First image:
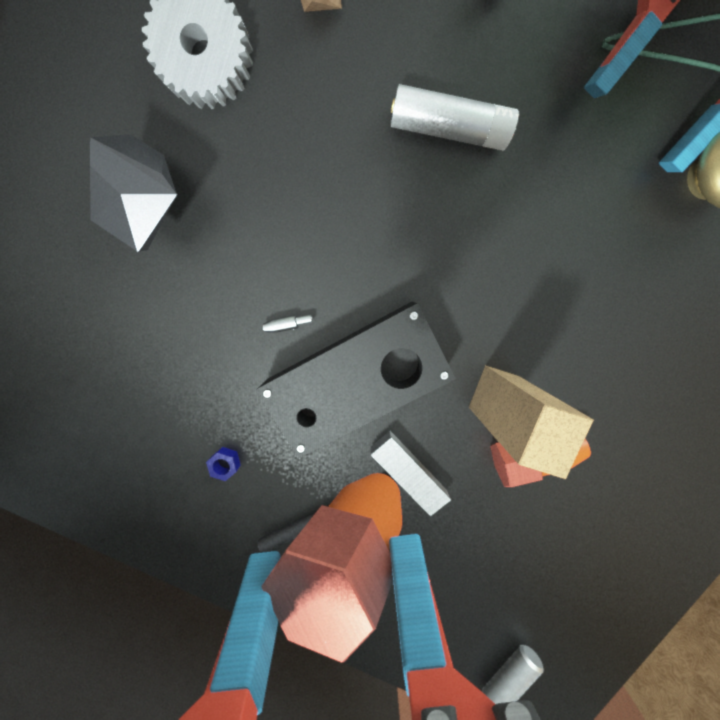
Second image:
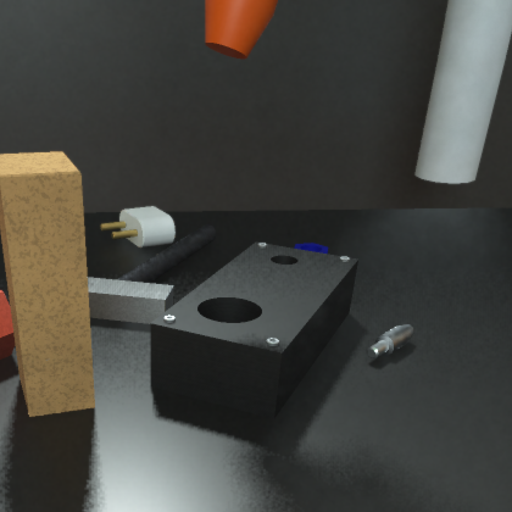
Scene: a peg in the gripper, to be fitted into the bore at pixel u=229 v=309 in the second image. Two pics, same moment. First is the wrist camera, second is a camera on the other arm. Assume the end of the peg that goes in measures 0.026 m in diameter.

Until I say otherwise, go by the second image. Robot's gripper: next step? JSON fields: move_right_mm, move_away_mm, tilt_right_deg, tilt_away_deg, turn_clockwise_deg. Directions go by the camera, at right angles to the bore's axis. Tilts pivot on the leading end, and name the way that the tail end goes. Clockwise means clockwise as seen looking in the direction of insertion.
{"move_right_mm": 7.2, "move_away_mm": -34.9, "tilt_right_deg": -15, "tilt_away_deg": -14, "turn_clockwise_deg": 0}

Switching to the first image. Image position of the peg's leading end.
(380, 491)

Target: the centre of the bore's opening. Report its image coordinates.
(401, 368)

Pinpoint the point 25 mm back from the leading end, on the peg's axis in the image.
(358, 530)

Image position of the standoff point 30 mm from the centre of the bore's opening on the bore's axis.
(407, 381)

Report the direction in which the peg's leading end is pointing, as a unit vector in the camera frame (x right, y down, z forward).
[0.35, -0.20, 0.91]

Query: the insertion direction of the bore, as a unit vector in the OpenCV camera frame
[0.01, -0.20, 0.98]

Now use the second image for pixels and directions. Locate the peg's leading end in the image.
(226, 50)

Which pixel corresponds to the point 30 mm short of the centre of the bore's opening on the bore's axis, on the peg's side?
(234, 235)

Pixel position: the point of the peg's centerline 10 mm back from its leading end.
(234, 21)

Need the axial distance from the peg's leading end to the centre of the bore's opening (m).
0.0877

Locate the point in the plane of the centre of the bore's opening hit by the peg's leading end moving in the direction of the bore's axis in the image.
(214, 277)

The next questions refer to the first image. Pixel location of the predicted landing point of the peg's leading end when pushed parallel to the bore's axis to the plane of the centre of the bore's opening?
(374, 416)
